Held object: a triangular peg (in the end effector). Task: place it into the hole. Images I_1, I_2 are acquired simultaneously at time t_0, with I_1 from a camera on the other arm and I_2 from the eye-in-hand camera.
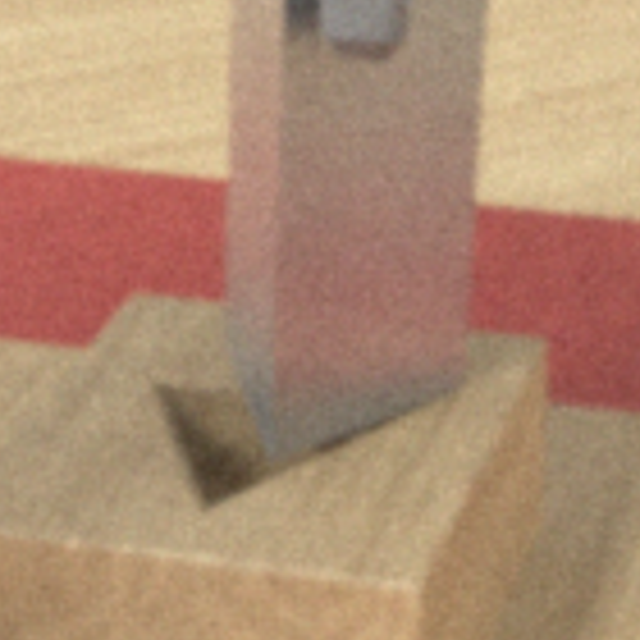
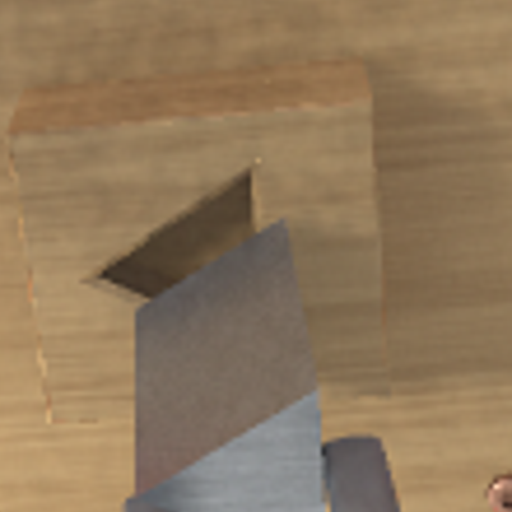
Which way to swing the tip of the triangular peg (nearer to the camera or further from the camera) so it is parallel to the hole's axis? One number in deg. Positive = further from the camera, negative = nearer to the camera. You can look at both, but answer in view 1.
+1
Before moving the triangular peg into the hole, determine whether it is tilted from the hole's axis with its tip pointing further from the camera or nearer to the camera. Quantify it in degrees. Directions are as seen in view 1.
nearer, 1°
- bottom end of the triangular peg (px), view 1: (320, 397)
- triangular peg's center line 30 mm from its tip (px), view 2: (254, 437)
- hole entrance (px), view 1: (260, 423)
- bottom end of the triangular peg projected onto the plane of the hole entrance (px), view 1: (320, 407)
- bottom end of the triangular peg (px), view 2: (238, 301)
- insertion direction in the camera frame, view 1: [0.01, 0.88, 0.47]
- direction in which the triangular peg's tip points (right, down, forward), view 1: [-0.05, 0.89, 0.45]
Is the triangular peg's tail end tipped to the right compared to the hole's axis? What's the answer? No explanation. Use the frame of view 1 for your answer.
yes
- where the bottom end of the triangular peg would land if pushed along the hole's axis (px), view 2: (238, 298)
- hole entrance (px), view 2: (203, 270)
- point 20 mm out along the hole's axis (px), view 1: (250, 187)
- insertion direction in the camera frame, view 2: [0.05, -0.39, 0.92]
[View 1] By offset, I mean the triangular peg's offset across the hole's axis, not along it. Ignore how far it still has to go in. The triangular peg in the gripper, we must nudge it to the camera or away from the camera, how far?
To the camera, 2.2 mm.
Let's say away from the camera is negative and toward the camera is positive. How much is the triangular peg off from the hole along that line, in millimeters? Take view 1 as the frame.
-2.2 mm
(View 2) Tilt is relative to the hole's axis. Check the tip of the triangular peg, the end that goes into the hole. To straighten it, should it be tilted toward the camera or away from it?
Away from it
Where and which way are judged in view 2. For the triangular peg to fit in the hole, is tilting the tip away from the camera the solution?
Yes
